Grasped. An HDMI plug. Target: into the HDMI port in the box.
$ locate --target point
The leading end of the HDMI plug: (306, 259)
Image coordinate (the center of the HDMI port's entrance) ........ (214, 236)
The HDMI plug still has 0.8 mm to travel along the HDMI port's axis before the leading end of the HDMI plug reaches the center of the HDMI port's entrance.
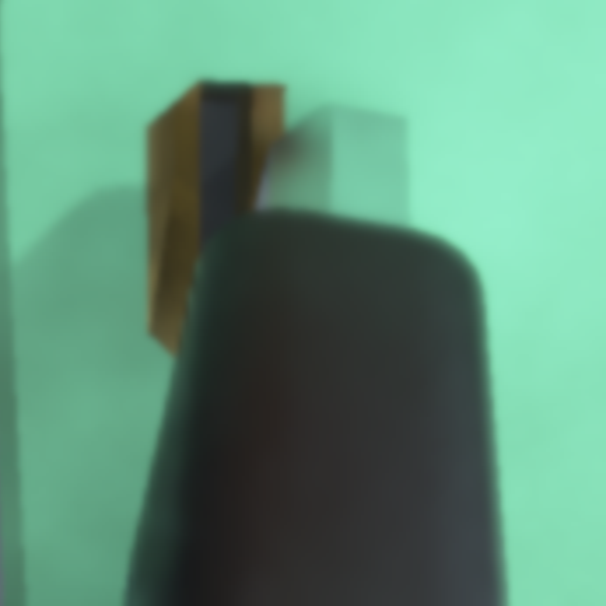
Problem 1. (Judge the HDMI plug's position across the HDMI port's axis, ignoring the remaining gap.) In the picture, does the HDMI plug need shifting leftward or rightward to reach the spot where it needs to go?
It needs shifting leftward.
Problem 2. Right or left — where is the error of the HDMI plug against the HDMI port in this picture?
Right
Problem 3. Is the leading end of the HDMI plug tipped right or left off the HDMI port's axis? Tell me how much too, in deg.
left, 2 degrees
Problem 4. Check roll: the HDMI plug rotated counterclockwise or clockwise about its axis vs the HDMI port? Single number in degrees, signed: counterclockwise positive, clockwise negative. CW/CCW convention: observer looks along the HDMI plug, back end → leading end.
-10
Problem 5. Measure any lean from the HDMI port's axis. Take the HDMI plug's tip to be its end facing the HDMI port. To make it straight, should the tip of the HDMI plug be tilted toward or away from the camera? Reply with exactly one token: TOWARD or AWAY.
TOWARD
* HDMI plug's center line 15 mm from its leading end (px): (297, 568)
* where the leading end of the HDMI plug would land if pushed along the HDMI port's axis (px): (307, 243)
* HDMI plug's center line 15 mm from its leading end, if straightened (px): (275, 598)
